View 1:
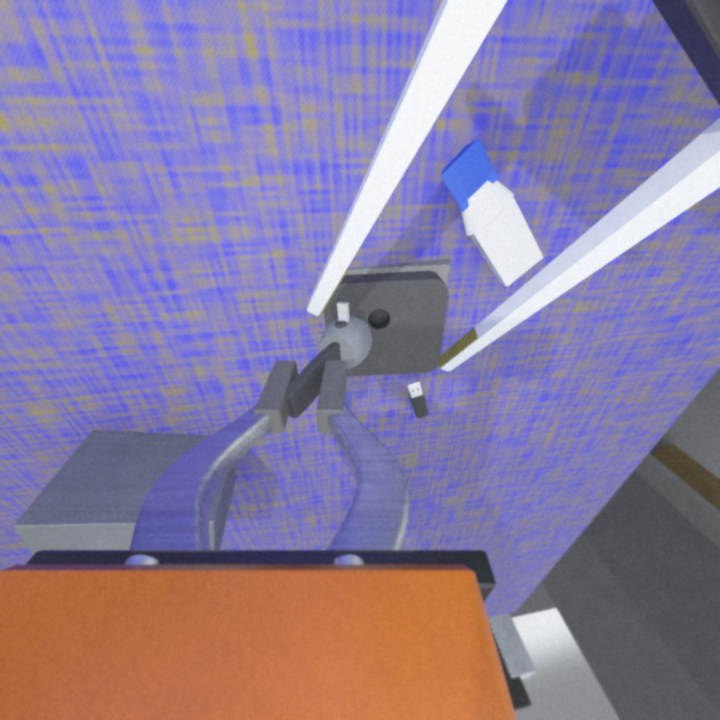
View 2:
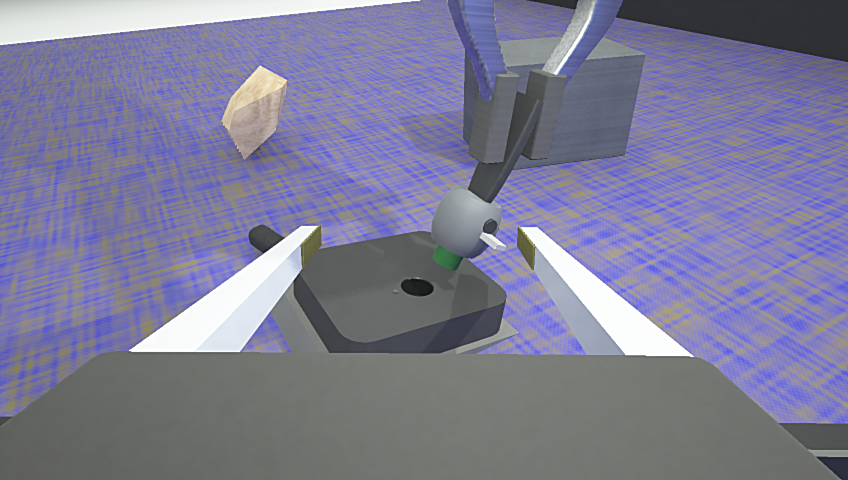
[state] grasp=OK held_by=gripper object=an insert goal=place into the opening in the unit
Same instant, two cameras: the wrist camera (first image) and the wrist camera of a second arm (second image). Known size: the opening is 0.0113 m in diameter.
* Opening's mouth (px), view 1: (379, 319)
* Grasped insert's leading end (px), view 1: (359, 326)
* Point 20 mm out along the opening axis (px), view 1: (381, 338)
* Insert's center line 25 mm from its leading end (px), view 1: (338, 350)
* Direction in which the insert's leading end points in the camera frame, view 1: [0.37, -0.51, 0.77]
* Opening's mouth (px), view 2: (417, 286)
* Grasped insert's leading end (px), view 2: (444, 263)
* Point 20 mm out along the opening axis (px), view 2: (423, 237)
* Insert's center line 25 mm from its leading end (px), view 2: (476, 201)
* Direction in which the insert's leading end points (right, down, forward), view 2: [-0.43, 0.86, 0.27]
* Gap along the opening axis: 7.6 mm
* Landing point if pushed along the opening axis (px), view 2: (441, 281)
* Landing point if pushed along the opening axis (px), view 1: (359, 319)
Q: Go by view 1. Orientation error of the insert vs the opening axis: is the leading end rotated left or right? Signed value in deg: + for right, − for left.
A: 21.6
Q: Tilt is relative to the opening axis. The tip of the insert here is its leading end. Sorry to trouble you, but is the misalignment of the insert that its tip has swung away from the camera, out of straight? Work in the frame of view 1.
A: Yes
